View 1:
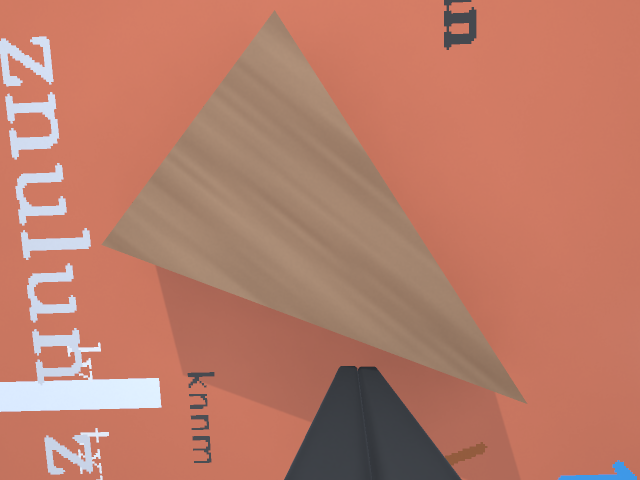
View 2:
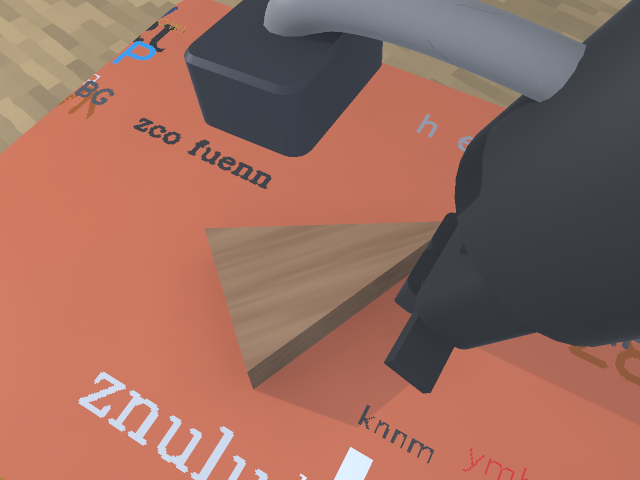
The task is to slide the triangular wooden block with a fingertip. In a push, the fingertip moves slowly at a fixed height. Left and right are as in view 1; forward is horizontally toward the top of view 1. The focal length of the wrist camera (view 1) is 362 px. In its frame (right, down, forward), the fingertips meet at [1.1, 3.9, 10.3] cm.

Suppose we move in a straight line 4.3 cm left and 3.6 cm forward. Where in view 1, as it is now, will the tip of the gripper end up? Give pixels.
[201, 251]

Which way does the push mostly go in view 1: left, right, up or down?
left

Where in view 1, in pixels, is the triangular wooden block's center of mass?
[306, 223]

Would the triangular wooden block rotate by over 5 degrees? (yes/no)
yes
